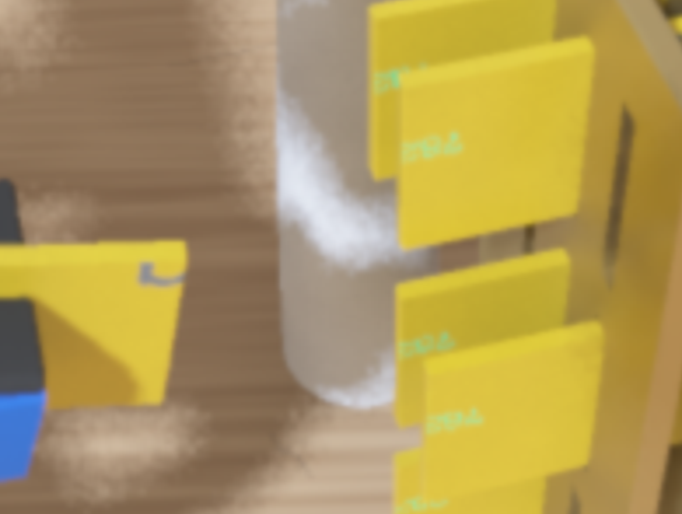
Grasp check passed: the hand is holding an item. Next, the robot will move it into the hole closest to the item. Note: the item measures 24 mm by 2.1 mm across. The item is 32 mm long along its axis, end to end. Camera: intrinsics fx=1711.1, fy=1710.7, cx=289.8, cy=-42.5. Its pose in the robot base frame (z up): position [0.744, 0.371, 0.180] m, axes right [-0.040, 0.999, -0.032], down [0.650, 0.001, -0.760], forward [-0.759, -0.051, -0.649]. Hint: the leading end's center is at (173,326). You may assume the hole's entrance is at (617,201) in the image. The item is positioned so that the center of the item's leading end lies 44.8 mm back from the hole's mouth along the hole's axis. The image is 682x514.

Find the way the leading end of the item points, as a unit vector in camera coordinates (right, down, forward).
[0.98, 0.00, 0.20]
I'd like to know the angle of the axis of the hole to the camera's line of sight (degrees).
71.8°
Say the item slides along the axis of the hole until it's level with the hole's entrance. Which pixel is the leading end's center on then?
(616,229)
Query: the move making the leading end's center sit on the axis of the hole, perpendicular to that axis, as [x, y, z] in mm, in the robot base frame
[-0.6, -0.2, 3.5]
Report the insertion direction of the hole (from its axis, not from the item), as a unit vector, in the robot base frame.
[-0.28, 0.96, 0.00]
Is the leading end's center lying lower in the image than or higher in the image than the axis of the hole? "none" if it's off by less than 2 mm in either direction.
lower
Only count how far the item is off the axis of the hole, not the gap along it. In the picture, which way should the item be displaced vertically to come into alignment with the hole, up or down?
Up
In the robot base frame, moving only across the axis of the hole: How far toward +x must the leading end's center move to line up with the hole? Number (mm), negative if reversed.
-0.6
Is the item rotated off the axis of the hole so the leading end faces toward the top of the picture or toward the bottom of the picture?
down
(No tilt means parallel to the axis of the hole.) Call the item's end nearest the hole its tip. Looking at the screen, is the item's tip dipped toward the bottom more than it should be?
Yes
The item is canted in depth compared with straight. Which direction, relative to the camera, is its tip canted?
Away from the camera
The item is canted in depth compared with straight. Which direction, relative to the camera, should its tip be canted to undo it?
Toward the camera
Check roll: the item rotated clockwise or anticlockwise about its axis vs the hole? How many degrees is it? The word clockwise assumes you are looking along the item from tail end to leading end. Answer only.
clockwise, 5.1°
